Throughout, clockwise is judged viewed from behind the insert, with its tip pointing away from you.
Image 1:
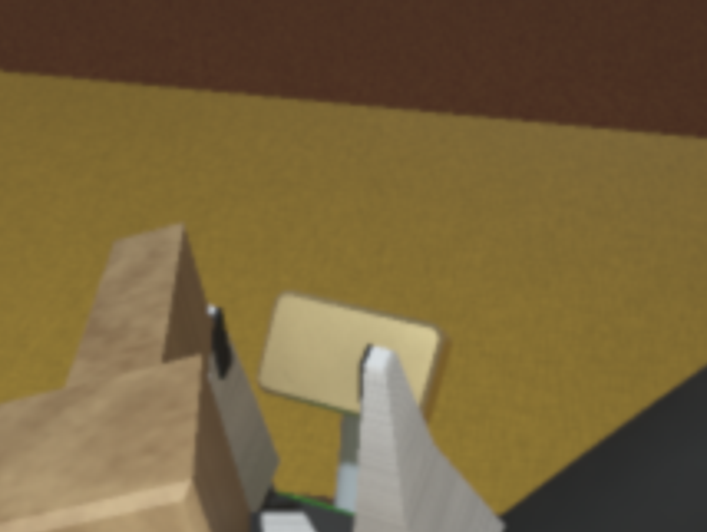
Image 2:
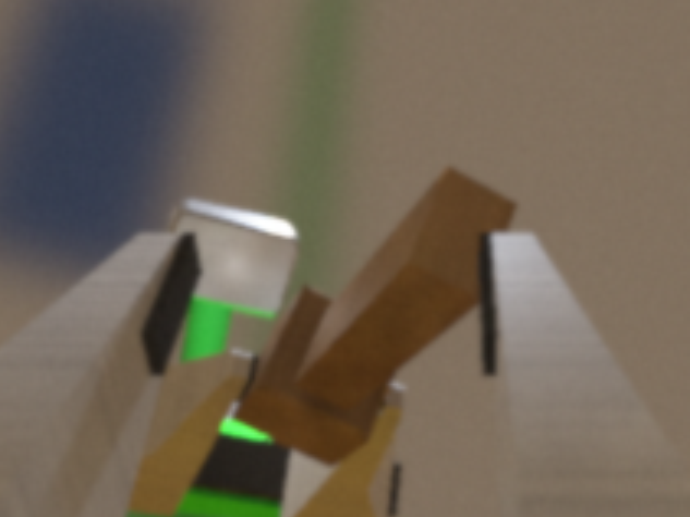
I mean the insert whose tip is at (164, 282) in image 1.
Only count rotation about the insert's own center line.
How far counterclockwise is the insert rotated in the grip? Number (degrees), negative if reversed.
15
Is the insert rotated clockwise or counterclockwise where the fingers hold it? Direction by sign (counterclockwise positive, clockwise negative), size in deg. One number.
15
